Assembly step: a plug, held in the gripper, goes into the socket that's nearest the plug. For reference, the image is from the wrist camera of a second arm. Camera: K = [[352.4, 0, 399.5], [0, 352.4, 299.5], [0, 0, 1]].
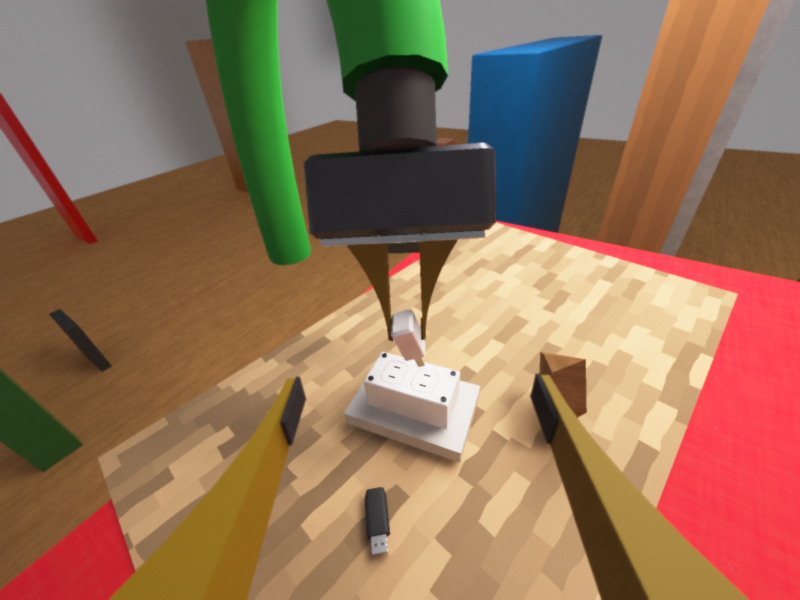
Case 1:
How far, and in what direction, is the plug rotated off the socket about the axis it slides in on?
21 degrees counterclockwise

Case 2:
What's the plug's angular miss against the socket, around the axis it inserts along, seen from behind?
21 degrees counterclockwise

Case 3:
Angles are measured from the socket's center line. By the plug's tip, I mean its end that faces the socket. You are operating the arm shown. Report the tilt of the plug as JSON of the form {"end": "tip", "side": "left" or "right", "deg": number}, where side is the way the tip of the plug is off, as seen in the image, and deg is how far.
{"end": "tip", "side": "right", "deg": 17}

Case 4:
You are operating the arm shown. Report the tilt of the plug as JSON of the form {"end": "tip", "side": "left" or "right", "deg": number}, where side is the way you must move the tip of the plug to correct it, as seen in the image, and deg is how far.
{"end": "tip", "side": "left", "deg": 17}

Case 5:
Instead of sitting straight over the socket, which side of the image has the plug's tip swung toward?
Right

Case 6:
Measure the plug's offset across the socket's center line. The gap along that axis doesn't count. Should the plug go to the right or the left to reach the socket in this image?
The right

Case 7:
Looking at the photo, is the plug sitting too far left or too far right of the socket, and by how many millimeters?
Too far left, 2.3 mm

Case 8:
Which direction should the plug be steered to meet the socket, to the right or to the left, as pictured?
It should be steered to the right.

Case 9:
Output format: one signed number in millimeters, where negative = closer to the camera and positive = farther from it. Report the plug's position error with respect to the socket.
-6.8
